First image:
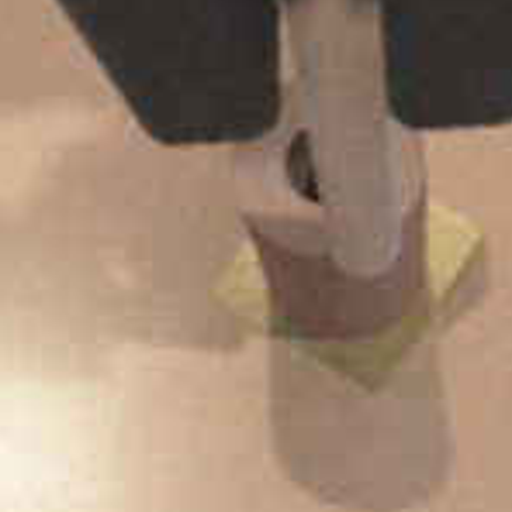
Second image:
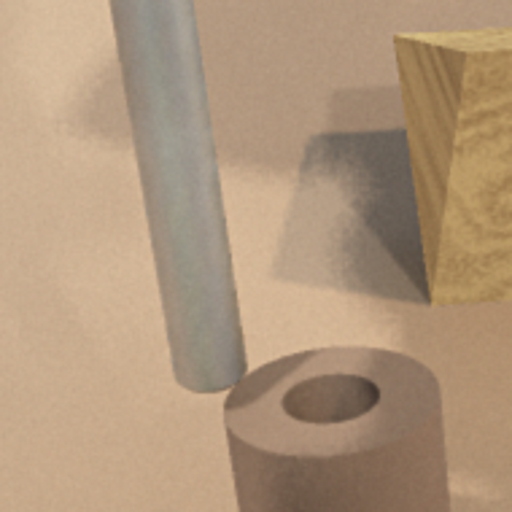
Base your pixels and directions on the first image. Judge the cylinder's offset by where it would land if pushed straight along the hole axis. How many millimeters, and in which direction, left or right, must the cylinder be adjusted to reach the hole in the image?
2.3 mm, left

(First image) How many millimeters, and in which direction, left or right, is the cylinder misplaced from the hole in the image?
2.3 mm, right

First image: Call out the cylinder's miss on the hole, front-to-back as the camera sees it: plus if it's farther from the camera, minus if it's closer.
-10.2 mm
